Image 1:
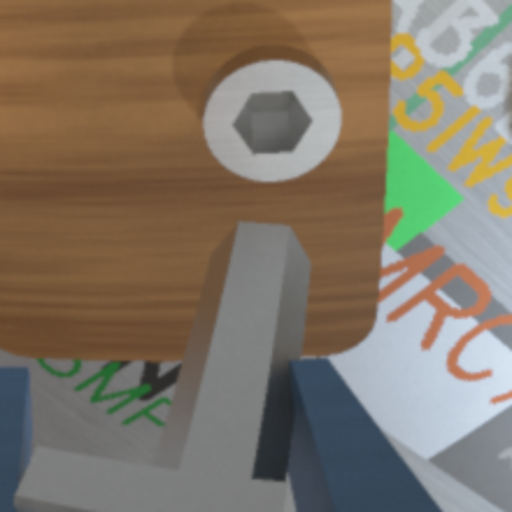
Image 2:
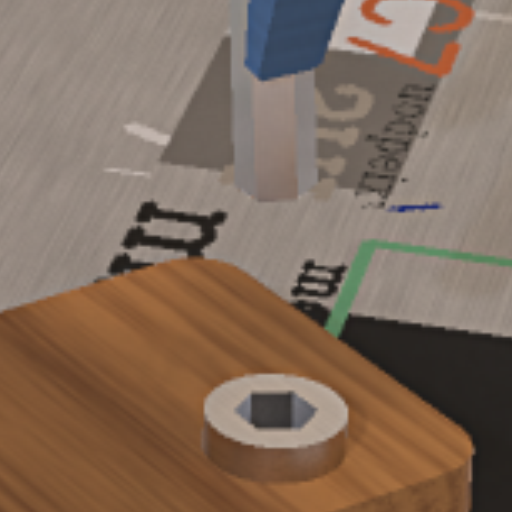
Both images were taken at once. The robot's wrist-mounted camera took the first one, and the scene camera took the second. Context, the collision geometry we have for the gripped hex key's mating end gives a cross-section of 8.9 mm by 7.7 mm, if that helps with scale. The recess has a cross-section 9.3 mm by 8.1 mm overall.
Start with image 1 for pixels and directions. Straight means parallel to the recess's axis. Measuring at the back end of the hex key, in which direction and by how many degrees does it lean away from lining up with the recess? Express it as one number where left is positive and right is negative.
+7°
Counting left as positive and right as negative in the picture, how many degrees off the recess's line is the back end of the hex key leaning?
7°
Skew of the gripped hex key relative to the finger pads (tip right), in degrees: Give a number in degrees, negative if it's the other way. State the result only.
+15
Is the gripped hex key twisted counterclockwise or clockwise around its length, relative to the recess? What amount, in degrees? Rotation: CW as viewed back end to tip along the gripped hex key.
5° clockwise
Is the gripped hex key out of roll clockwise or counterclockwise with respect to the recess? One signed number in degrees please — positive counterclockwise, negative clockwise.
-5
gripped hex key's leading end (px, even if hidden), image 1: (261, 255)
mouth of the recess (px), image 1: (272, 123)
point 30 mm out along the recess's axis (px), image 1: (285, 282)
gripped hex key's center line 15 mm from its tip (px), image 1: (241, 365)
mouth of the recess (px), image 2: (276, 410)
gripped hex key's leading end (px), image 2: (276, 189)
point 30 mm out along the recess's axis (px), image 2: (286, 165)
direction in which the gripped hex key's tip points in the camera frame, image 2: [0.04, 0.95, 0.30]
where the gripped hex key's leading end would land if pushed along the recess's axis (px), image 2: (267, 401)
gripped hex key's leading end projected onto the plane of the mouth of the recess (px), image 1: (255, 121)
